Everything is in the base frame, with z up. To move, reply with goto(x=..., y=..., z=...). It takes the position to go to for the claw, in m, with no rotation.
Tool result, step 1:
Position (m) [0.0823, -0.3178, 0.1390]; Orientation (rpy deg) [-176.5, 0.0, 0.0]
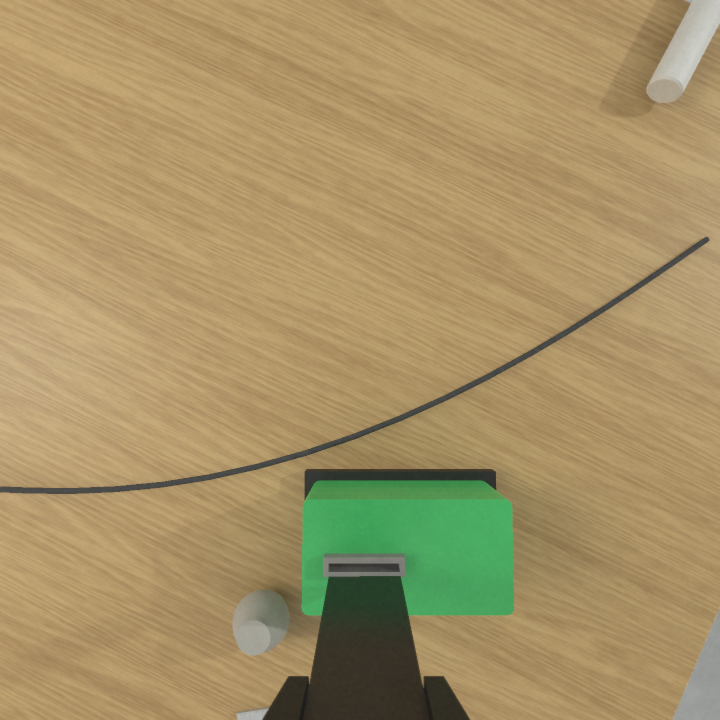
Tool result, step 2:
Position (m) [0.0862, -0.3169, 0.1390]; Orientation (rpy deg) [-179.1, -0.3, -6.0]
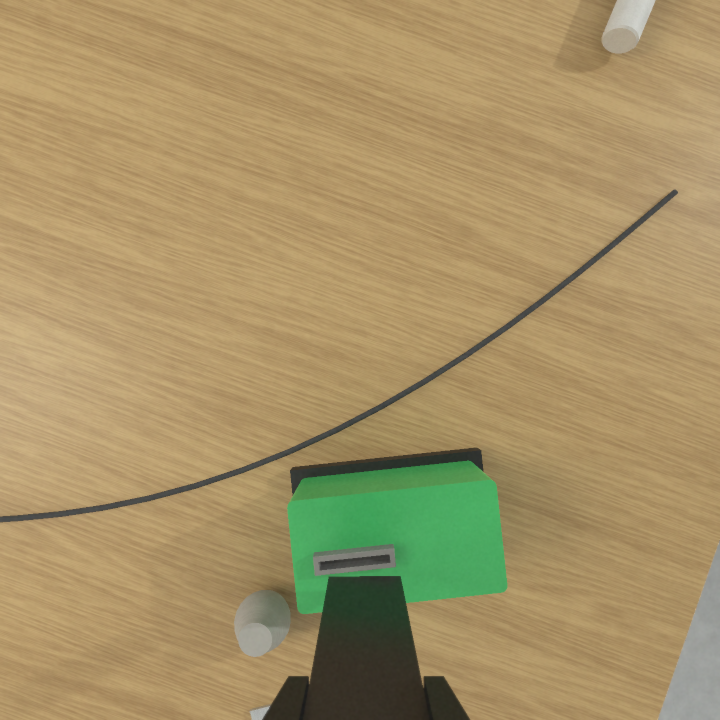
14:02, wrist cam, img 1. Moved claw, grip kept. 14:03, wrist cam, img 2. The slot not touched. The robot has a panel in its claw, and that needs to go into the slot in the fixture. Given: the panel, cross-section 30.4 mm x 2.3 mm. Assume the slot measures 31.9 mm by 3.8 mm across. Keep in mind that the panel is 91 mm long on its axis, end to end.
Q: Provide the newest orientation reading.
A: [-179.1, -0.3, -6.0]

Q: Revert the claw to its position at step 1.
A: goto(x=0.0823, y=-0.3178, z=0.1390)

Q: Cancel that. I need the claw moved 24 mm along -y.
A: goto(x=0.0862, y=-0.3409, z=0.1390)
